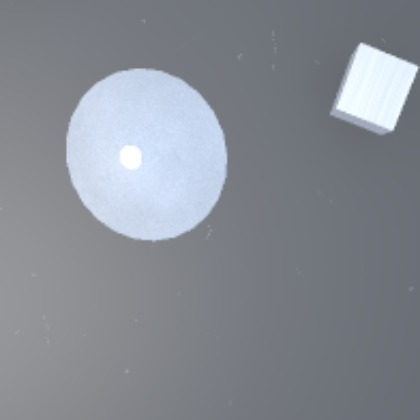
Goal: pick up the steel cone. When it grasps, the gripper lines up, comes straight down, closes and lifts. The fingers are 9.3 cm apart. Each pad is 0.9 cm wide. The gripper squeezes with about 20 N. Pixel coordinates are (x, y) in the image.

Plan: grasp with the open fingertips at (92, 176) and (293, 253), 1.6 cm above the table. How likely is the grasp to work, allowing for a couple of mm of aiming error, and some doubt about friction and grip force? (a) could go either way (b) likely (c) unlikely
c
